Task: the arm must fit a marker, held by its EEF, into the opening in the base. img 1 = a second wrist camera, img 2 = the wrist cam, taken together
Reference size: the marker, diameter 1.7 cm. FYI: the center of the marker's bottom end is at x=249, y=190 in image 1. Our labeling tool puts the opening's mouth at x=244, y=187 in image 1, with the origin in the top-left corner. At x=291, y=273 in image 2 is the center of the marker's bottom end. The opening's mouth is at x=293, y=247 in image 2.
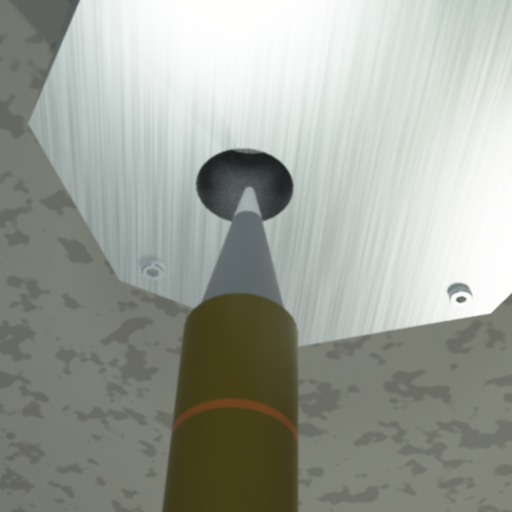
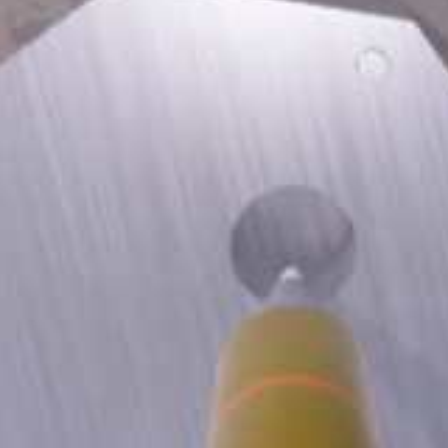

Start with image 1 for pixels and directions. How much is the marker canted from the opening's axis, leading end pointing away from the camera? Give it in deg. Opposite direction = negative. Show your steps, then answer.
If it were straight, the marker would be seen about 40° from end-on
It's seen about 37° from end-on
Its rear end leans 40 - 37 = 3° toward the camera, so its leading end points away from the camera
Final answer: 3
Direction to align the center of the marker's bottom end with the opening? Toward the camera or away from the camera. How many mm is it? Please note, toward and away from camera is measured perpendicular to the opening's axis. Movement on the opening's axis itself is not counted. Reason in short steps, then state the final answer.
Image 1: leading end at x=249, y=190, opening at x=244, y=187
Image 2: leading end at x=291, y=273, opening at x=293, y=247
Let g be the gap along the axis, d the offset away from image 1's camera, and s the offset to the right in image 1
s ≈ 0.9 mm
In image 1 it looks 0.6 mm out along the axis: 0.64 g + 0.77 d = 0.6
In image 2 it looks 3.3 mm out along the axis: 0.26 g - 0.94 d + 0.2 s = 3.3
Solving: g = 3.7 mm, d = -2.3 mm
Final answer: away, 2.3 mm
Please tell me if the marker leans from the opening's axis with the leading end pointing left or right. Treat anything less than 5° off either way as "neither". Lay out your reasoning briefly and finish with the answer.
Leading end at x=249, y=190
50 mm back along its center line: x=236, y=411
If it were straight, that would be at x=230, y=421
The difference has a component of 4.5 px right
At about 7.26 px/mm, that's 4.5 / 7.26 = 0.6 mm
Its rear end leans asin(0.6 / 50) = 1° that way, so its leading end points left
Final answer: neither
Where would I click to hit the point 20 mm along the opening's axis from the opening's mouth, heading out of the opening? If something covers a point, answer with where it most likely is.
x=237, y=264
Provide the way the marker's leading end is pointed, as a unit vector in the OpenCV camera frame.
[0.06, -0.66, 0.75]
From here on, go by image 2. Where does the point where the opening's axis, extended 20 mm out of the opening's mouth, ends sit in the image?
x=295, y=291
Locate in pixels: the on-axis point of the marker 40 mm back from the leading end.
x=293, y=396
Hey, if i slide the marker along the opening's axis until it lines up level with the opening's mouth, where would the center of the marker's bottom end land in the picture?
x=291, y=265
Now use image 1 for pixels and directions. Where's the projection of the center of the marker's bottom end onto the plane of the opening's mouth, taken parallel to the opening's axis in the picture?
x=250, y=177
